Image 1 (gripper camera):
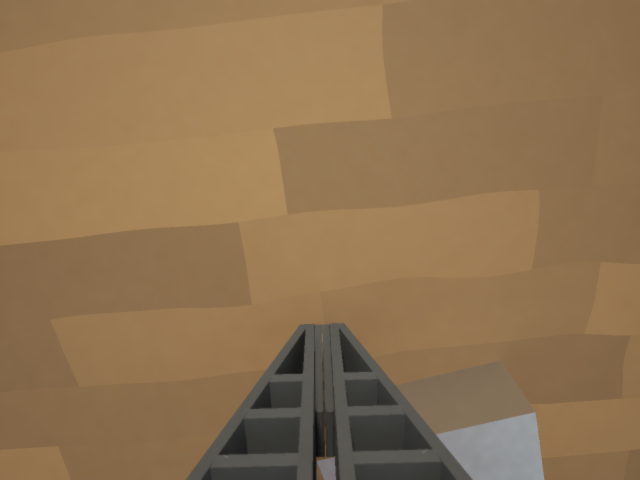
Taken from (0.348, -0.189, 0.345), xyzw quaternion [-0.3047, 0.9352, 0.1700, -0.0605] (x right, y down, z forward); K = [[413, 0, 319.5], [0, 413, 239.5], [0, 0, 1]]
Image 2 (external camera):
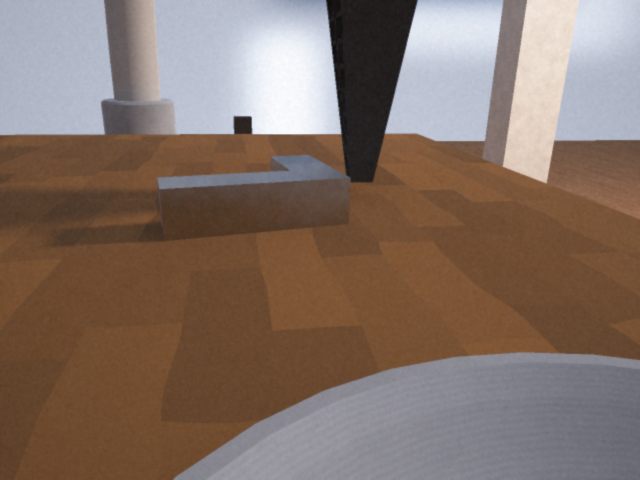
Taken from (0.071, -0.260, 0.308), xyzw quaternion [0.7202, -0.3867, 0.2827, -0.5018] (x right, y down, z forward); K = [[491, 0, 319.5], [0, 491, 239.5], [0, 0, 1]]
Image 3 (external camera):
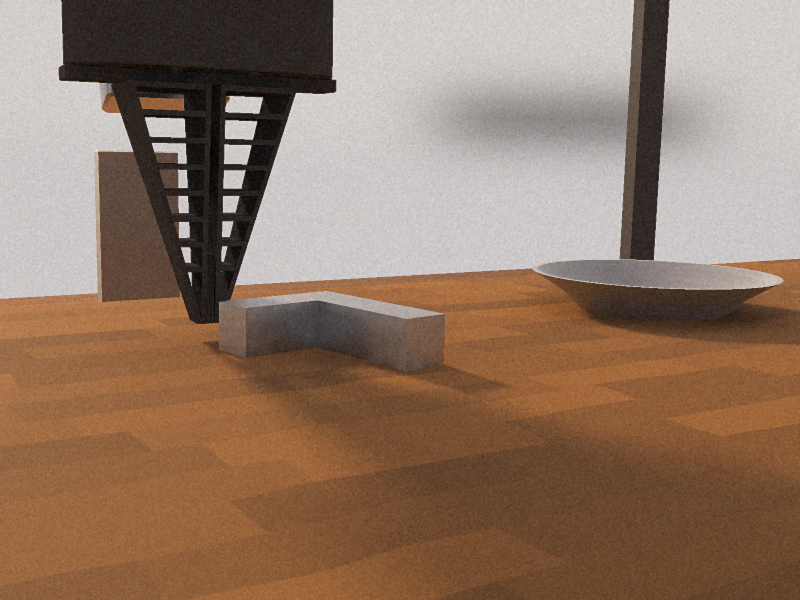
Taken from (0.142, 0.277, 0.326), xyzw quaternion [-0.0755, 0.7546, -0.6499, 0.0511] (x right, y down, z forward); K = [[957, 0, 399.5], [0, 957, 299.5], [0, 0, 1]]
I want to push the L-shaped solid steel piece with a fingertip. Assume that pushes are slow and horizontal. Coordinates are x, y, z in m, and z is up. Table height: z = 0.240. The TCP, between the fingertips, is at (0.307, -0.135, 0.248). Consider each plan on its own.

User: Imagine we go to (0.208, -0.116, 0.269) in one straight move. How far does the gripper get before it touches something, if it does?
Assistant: About 0.019 m

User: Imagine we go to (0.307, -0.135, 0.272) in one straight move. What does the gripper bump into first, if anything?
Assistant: Nothing

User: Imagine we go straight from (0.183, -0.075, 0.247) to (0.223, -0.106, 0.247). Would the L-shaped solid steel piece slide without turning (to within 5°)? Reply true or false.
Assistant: true

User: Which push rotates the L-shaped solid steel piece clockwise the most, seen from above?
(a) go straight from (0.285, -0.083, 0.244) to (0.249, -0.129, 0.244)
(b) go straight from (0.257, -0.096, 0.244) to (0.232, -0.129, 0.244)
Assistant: (a)

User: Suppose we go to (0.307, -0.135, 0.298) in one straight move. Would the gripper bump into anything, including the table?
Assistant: No.

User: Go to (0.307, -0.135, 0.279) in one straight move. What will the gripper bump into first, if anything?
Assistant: Nothing
